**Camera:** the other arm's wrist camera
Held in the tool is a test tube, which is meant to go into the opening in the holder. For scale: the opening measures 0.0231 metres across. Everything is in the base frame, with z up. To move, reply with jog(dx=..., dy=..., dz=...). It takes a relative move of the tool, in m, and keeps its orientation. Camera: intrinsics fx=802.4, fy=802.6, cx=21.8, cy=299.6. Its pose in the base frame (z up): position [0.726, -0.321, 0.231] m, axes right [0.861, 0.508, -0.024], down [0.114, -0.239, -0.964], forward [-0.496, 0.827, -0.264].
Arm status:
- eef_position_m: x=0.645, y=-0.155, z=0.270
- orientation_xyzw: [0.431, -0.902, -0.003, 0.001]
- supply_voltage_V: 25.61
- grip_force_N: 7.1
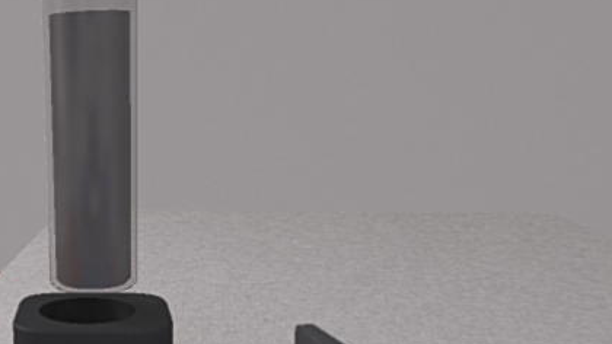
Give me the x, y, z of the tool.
x=0.645, y=-0.155, z=0.270
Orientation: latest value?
[0.431, -0.902, -0.003, 0.001]
